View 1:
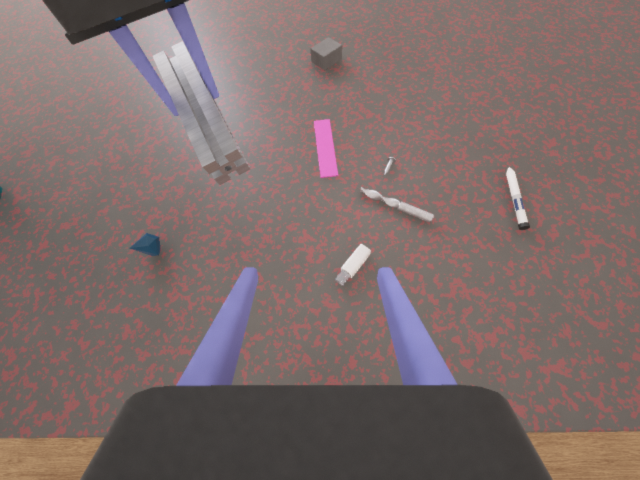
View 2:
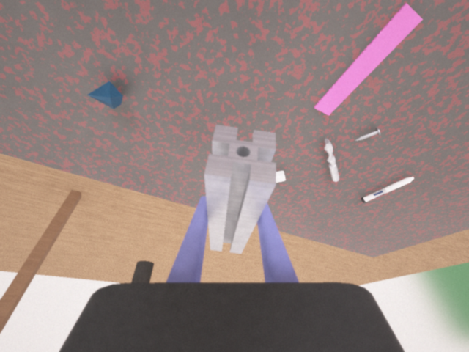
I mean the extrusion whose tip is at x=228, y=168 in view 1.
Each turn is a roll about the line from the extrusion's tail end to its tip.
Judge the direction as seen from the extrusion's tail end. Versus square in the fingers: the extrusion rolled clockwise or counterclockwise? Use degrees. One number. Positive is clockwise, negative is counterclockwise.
6
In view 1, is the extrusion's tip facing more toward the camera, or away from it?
toward
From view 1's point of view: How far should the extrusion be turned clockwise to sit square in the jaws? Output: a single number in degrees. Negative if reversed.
6
